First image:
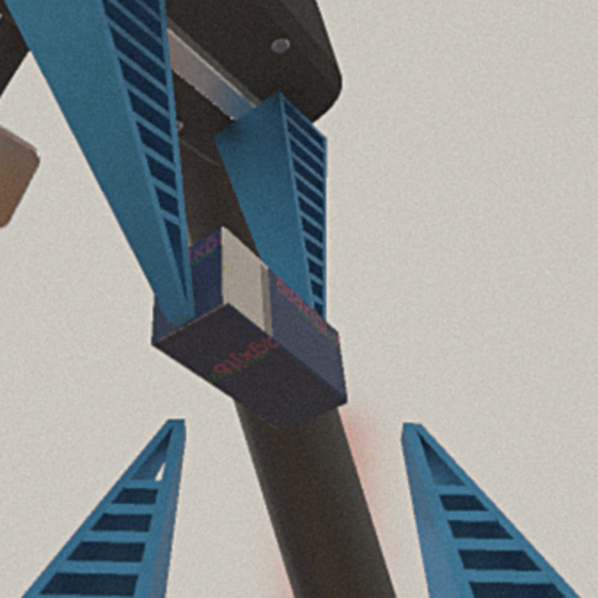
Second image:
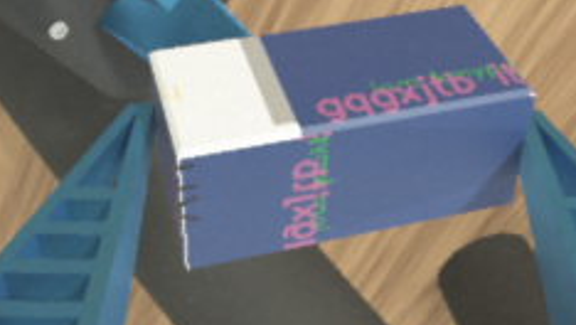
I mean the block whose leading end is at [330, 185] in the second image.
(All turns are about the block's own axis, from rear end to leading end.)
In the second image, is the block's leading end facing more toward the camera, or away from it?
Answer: away
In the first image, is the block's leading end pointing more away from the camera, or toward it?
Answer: toward
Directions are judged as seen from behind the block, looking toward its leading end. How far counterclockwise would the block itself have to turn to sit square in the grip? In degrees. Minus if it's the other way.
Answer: -17
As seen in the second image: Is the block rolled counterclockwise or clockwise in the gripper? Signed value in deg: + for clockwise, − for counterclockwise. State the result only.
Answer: -17
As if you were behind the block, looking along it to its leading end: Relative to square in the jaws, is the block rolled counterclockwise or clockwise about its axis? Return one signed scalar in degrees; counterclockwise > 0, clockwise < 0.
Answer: 17
